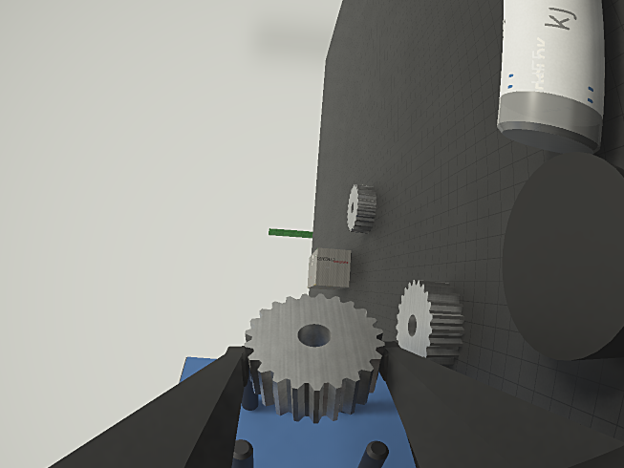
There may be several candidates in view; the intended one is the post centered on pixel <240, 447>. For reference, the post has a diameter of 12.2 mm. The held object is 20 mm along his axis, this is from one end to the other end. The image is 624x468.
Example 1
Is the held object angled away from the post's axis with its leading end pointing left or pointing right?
right
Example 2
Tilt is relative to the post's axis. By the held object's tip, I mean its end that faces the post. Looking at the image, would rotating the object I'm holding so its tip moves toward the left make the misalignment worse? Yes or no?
No
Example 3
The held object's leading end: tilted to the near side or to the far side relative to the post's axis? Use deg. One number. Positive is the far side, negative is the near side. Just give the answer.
3
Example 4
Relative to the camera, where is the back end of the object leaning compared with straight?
Toward the camera
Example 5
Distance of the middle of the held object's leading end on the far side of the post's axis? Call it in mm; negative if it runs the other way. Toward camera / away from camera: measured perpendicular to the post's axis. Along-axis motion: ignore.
12.9
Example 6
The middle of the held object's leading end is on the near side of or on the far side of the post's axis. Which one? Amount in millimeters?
far side, 12.9 mm
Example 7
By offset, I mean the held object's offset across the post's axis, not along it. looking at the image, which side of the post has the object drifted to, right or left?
right
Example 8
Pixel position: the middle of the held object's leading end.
(313, 369)
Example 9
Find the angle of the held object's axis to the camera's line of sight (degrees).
42°
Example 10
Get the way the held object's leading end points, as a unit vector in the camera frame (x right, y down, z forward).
[-0.03, 0.80, 0.60]
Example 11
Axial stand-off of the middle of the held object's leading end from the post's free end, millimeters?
45.2 mm
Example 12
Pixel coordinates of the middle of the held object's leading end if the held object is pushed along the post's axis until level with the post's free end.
(303, 430)
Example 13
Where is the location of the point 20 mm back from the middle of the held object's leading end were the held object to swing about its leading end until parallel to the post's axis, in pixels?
(319, 333)
